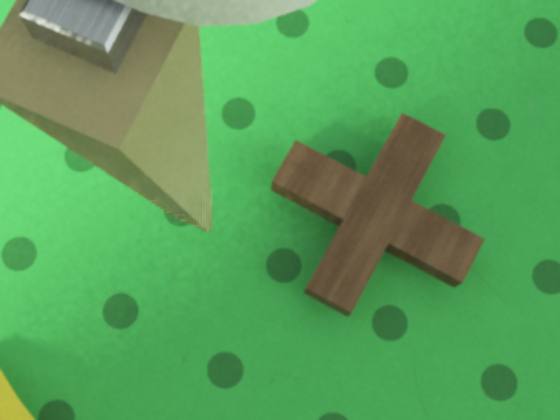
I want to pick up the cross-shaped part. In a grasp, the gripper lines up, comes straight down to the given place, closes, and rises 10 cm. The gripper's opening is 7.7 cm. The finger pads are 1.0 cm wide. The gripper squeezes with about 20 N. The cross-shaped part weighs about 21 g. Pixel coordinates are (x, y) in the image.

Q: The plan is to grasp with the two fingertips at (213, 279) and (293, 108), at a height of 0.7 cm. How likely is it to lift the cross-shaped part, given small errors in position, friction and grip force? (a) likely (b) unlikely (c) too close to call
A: b
